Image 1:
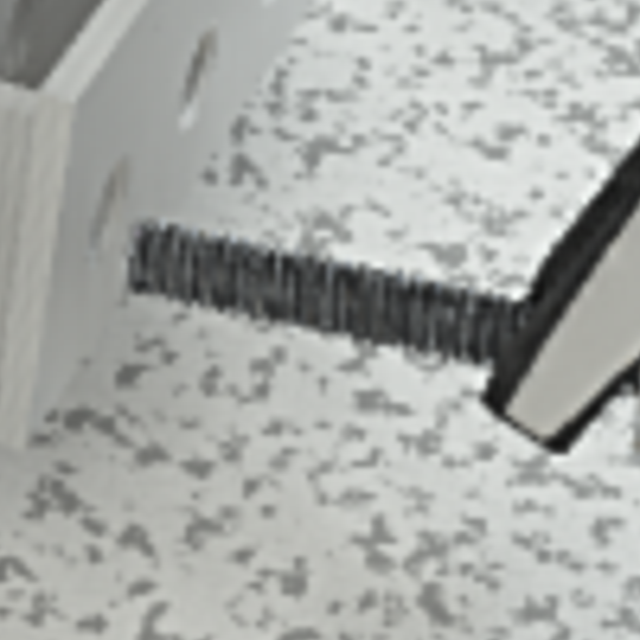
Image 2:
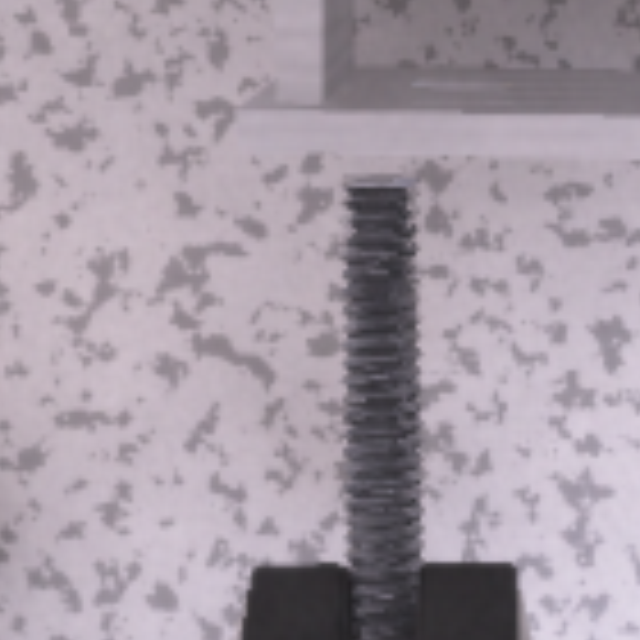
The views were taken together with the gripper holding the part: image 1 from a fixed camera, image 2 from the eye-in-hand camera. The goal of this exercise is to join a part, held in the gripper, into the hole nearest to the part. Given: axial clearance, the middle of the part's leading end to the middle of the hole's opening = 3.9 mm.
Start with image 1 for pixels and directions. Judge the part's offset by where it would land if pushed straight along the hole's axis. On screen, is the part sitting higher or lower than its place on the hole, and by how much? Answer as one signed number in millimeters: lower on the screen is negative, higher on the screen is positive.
-2.4 mm
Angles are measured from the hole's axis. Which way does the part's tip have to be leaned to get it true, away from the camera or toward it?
Toward
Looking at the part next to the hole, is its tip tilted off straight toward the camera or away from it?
Its tip is tilted off away from the camera.
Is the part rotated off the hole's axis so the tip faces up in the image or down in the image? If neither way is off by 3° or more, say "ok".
down
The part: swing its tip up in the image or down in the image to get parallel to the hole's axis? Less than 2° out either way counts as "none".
up
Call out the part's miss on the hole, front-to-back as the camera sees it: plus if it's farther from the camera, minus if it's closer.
-5.5 mm
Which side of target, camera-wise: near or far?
Near.
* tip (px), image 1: [134, 253]
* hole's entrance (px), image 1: [109, 211]
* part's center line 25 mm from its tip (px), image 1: [470, 326]
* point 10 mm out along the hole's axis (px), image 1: [236, 251]
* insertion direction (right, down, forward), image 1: [-0.92, -0.30, 0.24]
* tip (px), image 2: [379, 176]
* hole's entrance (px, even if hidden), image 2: [462, 121]
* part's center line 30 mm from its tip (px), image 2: [385, 588]
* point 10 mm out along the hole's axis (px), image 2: [461, 258]
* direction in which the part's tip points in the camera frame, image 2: [0.00, -0.99, -0.10]
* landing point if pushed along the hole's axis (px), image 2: [379, 122]
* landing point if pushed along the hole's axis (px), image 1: [84, 238]
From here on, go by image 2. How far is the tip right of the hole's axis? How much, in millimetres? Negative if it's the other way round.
-5.9
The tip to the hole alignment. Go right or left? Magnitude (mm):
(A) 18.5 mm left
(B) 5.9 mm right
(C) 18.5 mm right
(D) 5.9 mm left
B
